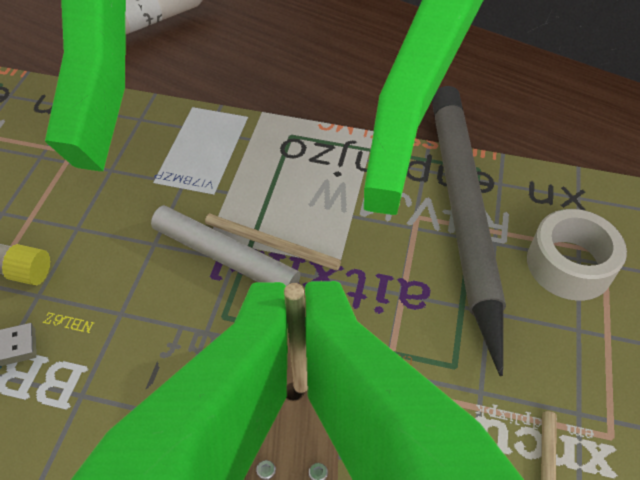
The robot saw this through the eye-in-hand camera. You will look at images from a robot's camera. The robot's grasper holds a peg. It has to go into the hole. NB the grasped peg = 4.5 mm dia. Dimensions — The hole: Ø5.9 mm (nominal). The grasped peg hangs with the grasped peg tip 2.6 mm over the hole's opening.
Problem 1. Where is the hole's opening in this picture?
(293, 390)
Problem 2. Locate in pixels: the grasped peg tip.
(301, 385)
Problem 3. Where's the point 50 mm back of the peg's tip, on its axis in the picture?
(295, 305)
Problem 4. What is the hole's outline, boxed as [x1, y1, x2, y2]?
[283, 381, 303, 400]
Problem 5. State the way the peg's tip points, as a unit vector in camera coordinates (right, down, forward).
[0.01, 0.55, 0.83]
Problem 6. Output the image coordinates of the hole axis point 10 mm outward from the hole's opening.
(293, 375)
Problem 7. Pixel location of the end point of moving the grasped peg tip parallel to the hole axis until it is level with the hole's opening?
(301, 389)
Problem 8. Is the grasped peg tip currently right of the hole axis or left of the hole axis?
right
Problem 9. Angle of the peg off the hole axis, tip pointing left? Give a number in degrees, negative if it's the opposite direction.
-1
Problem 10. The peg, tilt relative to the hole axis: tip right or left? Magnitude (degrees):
right, 1 degree
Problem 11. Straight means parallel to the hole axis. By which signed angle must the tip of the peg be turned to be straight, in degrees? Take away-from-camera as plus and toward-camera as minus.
-4°
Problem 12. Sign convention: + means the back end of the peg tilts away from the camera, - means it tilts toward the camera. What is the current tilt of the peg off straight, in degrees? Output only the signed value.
-4
